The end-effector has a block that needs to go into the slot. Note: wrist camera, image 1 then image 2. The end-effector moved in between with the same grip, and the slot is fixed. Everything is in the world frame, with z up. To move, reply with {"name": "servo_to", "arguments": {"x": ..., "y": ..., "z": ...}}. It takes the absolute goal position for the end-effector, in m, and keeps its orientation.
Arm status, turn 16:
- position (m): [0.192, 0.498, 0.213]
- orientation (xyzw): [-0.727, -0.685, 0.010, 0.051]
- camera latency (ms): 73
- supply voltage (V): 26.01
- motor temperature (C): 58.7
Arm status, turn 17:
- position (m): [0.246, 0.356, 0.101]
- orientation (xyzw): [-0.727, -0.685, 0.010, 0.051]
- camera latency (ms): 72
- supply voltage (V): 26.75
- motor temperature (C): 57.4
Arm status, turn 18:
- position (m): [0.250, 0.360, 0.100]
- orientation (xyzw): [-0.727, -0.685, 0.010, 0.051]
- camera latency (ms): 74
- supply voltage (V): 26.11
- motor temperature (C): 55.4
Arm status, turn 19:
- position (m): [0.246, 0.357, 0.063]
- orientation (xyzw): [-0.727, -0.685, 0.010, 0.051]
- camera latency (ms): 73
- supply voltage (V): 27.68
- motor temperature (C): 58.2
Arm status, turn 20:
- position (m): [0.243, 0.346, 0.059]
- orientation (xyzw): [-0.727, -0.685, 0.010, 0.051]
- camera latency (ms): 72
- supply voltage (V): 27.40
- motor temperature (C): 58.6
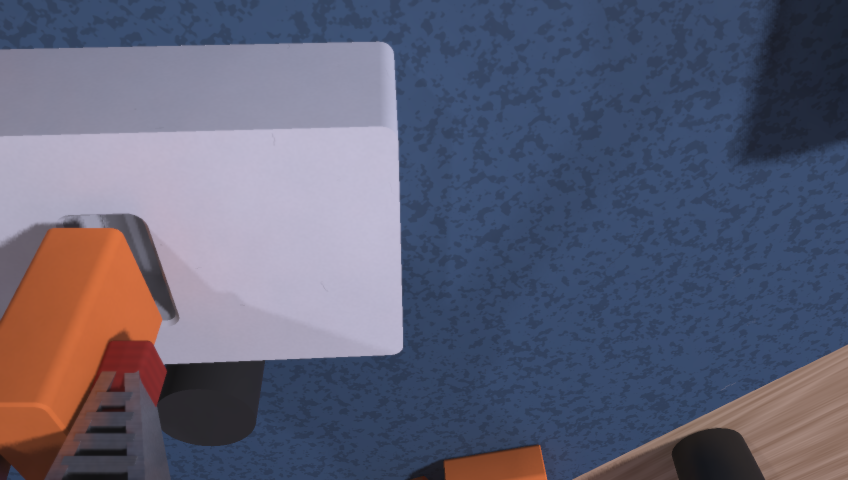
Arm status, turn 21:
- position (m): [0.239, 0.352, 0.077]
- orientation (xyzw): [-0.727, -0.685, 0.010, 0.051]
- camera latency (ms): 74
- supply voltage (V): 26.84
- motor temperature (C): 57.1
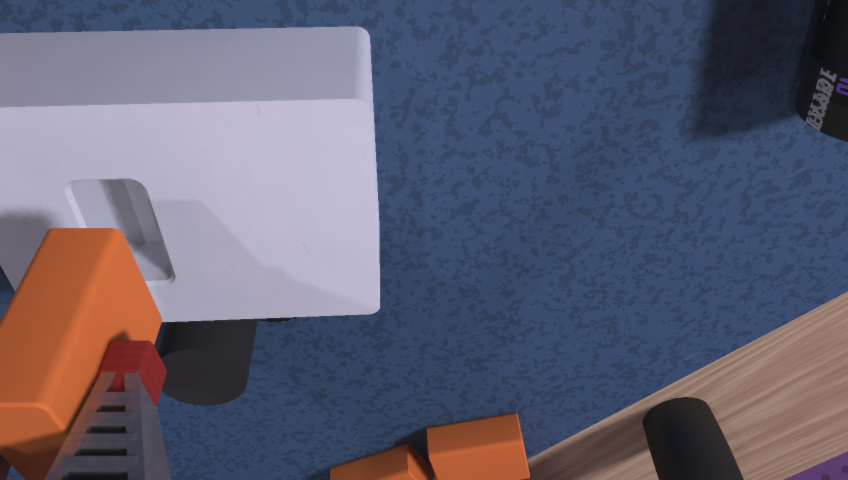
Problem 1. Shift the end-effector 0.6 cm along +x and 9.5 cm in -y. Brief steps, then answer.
Now at [0.239, 0.352, 0.077]
Move by [0.006, -0.095, 0.000]
x: 0.239 + 0.006 = 0.245
y: 0.352 - 0.095 = 0.257
z: 0.077 + 0.000 = 0.077
So: {"name": "servo_to", "arguments": {"x": 0.245, "y": 0.257, "z": 0.077}}
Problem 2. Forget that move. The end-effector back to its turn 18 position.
{"name": "servo_to", "arguments": {"x": 0.250, "y": 0.360, "z": 0.100}}
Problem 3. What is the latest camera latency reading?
74 ms
